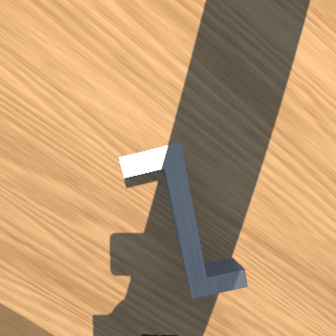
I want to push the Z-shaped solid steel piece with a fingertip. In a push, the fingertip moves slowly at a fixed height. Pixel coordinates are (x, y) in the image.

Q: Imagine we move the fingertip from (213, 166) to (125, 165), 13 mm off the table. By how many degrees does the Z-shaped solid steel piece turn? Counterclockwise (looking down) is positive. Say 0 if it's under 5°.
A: 34

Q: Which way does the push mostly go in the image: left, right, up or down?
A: left
